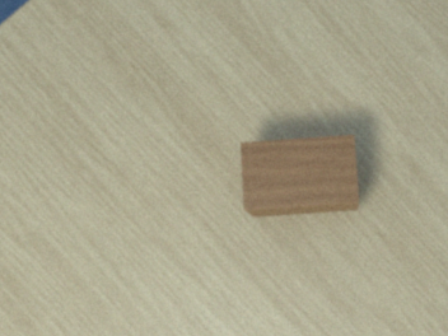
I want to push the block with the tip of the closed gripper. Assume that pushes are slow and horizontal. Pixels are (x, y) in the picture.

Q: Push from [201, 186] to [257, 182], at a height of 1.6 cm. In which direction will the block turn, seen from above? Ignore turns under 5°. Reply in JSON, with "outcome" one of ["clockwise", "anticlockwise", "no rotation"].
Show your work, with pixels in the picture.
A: In the picture, it goes mostly right.
The center of mass is at [301, 177].
The push's line passes through the center of mass.
Pushing right, through the center of mass, slides it with almost no turn.
Answer: {"outcome": "no rotation"}
